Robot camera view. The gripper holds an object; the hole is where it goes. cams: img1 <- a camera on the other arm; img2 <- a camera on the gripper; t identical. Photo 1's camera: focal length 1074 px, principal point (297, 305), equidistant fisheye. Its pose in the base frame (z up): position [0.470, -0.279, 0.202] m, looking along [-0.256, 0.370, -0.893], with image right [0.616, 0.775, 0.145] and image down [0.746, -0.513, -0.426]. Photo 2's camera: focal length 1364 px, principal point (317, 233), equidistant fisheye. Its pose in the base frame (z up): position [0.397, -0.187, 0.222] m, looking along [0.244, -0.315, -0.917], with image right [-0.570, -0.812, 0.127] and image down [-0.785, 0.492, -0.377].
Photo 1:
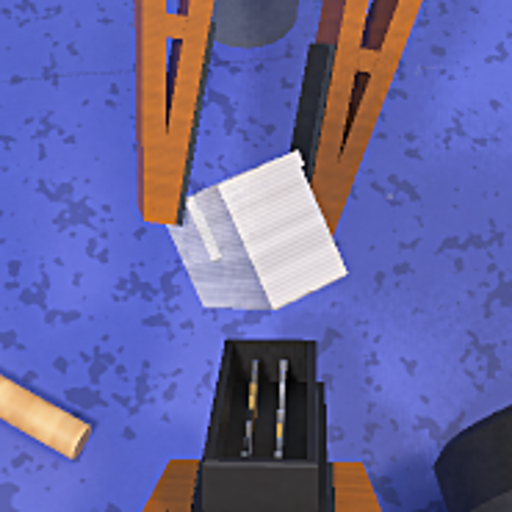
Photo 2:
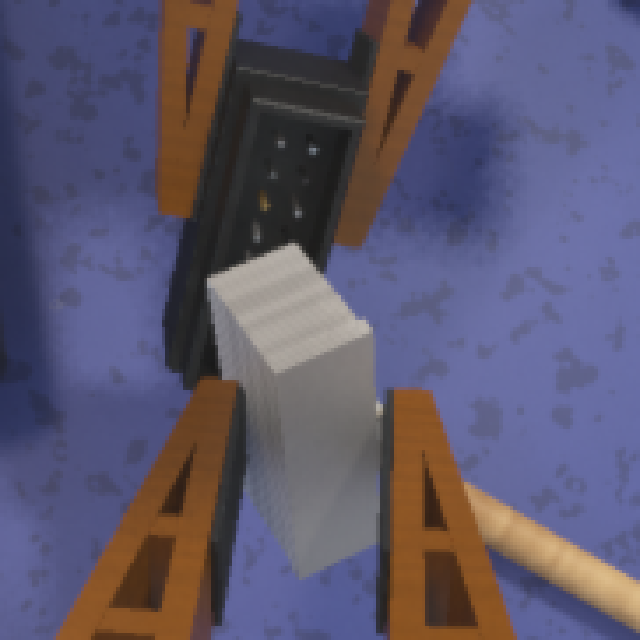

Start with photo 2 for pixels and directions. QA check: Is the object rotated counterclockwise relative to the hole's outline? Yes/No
Yes
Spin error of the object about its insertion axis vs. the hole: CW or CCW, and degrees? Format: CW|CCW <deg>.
CCW 23.5
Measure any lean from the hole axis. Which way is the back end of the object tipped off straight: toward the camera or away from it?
The back end is tipped away from the camera.
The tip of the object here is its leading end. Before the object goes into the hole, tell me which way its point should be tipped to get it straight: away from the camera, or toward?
Away
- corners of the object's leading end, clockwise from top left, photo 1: (204, 308), (264, 279), (348, 274), (274, 311)
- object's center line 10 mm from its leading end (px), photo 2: (303, 425)
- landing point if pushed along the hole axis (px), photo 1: (268, 365)
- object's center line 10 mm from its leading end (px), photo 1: (240, 229)
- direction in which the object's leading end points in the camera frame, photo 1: [0.40, 0.90, 0.14]
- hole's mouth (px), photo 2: (271, 261)
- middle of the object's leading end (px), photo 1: (268, 293)
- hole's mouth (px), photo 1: (266, 393)
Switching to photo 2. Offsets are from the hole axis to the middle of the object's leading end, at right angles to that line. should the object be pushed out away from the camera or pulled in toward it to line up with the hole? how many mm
pulled in toward the camera, 9 mm
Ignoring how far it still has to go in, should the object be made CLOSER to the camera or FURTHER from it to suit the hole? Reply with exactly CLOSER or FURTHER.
CLOSER
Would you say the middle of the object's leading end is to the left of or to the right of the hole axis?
left
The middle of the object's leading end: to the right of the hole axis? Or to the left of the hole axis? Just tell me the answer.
left
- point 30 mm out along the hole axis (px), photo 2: (302, 374)
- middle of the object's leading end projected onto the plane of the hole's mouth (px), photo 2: (254, 328)
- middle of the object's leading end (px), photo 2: (263, 369)
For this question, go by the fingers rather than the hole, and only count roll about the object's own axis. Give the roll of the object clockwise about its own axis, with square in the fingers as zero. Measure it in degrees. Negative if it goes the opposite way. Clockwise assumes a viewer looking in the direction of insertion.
-4.2
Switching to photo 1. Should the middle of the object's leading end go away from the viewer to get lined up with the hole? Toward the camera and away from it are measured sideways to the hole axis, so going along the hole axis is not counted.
no
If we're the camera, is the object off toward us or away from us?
away from us
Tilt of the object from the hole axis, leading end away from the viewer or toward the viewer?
toward
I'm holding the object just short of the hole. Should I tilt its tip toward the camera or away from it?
Away from the camera.
